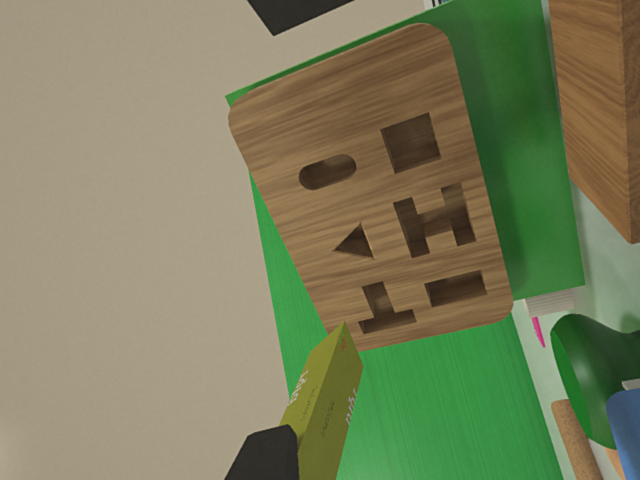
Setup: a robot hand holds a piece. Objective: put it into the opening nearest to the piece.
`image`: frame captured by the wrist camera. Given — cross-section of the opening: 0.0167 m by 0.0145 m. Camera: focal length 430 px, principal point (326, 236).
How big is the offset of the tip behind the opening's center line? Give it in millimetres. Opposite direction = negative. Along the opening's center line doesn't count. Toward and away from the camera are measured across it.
-1
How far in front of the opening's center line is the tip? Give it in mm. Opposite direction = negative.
1
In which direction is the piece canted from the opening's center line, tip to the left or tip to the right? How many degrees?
7° right
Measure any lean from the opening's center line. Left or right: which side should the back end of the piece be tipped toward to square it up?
Right
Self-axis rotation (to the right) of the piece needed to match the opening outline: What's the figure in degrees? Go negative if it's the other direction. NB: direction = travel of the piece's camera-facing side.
1
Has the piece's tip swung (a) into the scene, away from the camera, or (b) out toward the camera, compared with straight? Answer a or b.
a
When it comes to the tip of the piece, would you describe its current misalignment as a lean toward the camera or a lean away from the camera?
Away
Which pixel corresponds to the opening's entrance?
(356, 244)
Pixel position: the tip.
(339, 346)
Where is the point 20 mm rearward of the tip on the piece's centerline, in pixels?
(321, 398)
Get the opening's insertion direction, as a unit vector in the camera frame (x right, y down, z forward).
[0.12, -0.46, 0.88]
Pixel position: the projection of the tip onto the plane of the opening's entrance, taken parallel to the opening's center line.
(353, 242)
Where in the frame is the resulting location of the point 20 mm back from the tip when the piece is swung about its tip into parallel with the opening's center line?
(331, 404)
